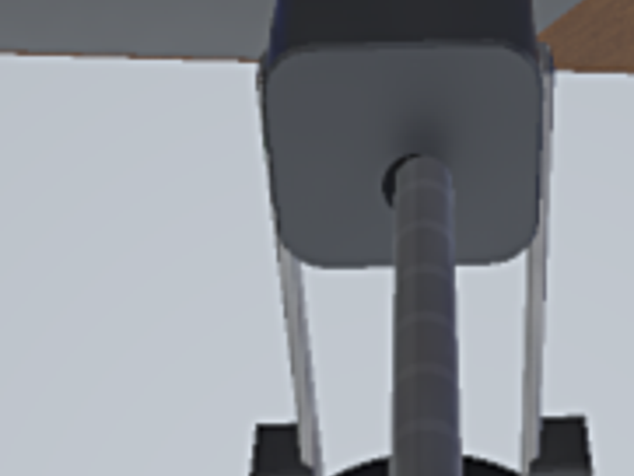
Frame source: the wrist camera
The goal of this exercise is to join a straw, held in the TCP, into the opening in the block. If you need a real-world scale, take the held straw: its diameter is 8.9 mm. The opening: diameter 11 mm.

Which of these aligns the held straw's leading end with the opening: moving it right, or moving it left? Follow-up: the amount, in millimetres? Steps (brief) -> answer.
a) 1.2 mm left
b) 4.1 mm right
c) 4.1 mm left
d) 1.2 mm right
Tip at [423, 182], opening at [416, 186]
Gap along the axis ≈ 5.5 mm
Pushed straight in, it lands at [423, 165]
Its miss has a component of 7.5 px right
Scale that way ≈ 6.28 px/mm
Offset = 7.5 / 6.28 = 1.2 mm
Answer: a
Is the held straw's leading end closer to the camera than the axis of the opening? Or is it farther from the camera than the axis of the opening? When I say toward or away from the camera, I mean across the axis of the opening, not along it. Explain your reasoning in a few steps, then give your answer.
Tip at [423, 182], opening at [416, 186]
Gap along the axis ≈ 5.5 mm
Pushed straight in, it lands at [423, 165]
Its miss has a component of 21.4 px closer to the camera
Scale that way ≈ 5.84 px/mm
Offset = 21.4 / 5.84 = 3.7 mm
Answer: closer
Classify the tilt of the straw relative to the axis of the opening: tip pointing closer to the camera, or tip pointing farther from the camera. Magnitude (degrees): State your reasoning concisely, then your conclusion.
If it were straight, the straw would be seen about 29° from end-on
It's seen about 30° from end-on
Its back end leans 30 - 29 = 1° farther from the camera, so its tip points closer to the camera
Answer: 1 deg closer
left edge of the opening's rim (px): [381, 186]
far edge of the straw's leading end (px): [423, 208]
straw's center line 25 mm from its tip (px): [424, 273]
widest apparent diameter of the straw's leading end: 57 px
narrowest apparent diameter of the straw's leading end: 52 px
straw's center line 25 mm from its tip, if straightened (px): [424, 271]
